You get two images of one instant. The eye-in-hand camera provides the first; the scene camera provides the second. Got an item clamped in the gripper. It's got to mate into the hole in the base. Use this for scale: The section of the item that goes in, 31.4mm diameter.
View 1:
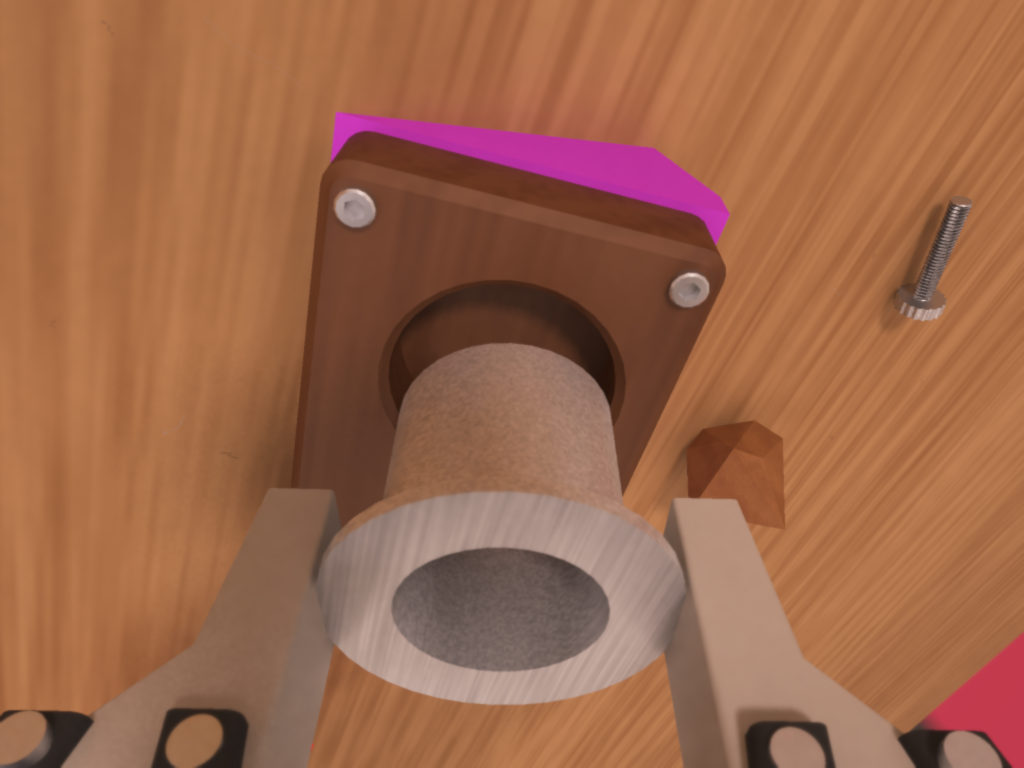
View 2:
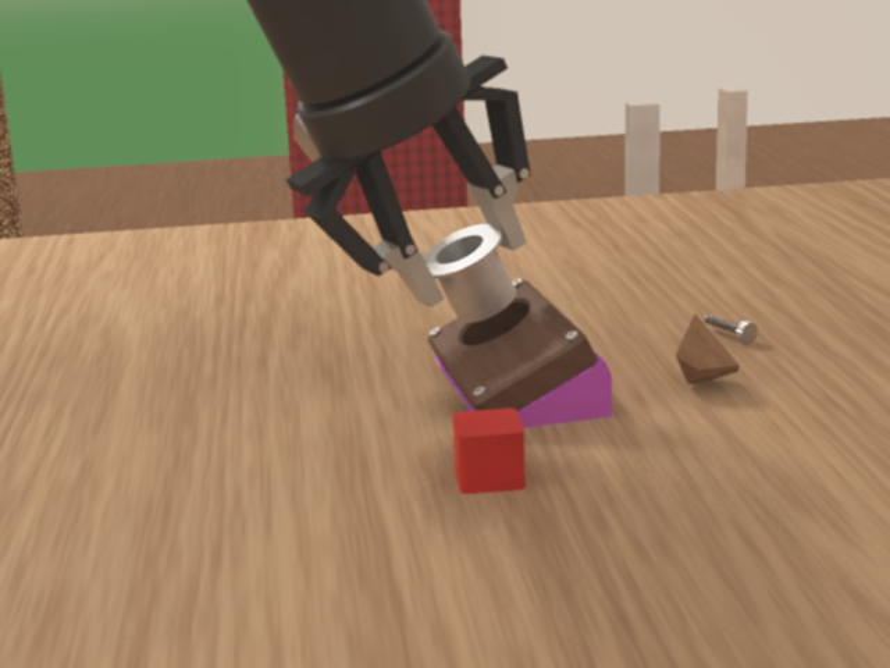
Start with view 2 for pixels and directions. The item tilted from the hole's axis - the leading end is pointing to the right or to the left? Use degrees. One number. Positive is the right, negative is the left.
-2
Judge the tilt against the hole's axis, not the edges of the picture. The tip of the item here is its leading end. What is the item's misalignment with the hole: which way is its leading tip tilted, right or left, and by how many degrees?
Left, 2 degrees
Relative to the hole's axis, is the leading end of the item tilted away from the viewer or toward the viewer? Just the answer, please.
away
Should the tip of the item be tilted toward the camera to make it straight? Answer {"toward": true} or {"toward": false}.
{"toward": true}
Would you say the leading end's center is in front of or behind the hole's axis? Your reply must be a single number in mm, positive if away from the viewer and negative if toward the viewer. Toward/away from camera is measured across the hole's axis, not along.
1
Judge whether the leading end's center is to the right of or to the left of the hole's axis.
right
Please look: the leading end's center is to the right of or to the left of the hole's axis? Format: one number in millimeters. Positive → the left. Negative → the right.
-1
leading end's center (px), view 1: (505, 428)
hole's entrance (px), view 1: (501, 390)
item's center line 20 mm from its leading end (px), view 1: (502, 535)
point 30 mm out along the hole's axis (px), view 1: (491, 530)
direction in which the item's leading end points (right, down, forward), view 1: [0.01, -0.64, 0.77]
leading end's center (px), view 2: (486, 303)
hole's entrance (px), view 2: (494, 321)
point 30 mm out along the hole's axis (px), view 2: (466, 270)
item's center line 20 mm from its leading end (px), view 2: (469, 269)
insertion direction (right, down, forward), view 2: [0.46, 0.80, 0.38]
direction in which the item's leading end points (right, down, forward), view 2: [0.41, 0.80, 0.43]
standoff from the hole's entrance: 10 mm
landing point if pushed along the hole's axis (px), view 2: (495, 319)
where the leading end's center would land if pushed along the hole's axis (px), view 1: (507, 388)
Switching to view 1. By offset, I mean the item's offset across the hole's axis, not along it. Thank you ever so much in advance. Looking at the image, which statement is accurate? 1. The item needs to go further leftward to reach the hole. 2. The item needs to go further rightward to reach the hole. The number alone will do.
1
